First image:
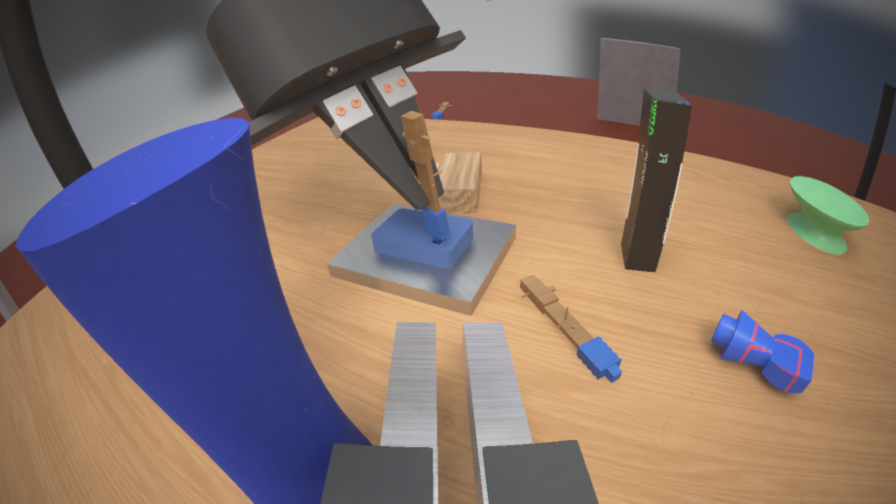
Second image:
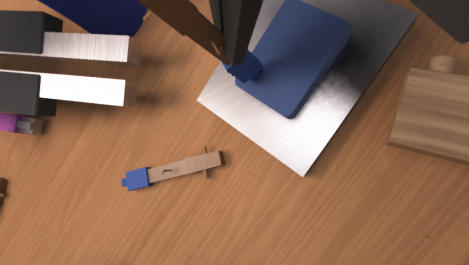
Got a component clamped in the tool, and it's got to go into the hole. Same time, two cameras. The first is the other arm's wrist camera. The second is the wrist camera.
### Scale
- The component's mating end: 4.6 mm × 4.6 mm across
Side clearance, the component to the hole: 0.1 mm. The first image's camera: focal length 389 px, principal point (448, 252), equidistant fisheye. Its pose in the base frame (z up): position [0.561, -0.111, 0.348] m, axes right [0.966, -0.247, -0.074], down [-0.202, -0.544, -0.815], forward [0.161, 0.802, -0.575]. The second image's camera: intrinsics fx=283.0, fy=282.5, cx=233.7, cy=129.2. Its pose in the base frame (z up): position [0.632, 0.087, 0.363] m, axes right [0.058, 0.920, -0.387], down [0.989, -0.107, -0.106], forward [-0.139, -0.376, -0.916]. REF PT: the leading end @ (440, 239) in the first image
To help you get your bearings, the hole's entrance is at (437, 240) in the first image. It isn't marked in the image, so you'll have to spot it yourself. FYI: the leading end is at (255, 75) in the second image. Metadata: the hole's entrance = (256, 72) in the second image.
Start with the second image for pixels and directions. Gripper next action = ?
Swing the component's tail end 8° right and 6° down in the image, pivoting on its leading end. Turn it 22° counterclockwise, as seen from its tail end. Move the component 1.3 mm up in the image. Then guide it straight in.
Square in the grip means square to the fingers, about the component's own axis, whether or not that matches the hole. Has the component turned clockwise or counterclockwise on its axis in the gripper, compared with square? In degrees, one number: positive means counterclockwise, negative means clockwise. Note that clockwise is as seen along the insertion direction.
0
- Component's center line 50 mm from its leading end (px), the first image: (420, 153)
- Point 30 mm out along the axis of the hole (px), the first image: (431, 187)
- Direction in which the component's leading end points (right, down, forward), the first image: [0.15, 0.71, 0.69]
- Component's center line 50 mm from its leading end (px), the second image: (184, 17)
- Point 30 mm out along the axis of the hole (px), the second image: (230, 49)
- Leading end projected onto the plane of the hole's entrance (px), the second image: (255, 75)
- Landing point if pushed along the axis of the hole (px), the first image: (440, 240)
